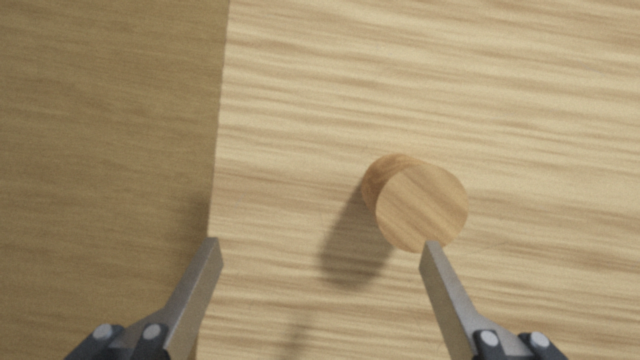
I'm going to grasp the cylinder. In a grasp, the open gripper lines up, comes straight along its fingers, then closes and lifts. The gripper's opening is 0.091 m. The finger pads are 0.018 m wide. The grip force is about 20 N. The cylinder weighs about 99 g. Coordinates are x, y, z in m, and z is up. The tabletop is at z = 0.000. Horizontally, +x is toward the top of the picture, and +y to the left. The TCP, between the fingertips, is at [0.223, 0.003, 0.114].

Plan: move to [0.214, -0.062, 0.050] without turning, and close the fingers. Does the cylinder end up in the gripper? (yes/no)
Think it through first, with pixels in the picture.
Open fingertips: [350, 224] and [485, 226]
Their height above the table: 0.050 m
Way in: clear.
The fingers overlap it by 0.022 m from their tips.
Width at the pads: 0.051 m
Once gripped, the pads press on it about 20° from head-on.
Weight: about 99 g
Center of mass: [406, 196]
The pads can hold that.
Answer: yes

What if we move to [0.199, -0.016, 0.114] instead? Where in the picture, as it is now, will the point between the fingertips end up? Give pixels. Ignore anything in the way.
[362, 302]

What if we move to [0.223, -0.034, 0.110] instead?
[401, 249]

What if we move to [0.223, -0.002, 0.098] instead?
[330, 240]

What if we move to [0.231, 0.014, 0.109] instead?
[297, 232]

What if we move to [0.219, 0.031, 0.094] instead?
[268, 243]

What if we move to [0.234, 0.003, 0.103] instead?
[321, 222]

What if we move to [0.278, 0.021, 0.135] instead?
[271, 130]

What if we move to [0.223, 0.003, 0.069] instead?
[321, 220]
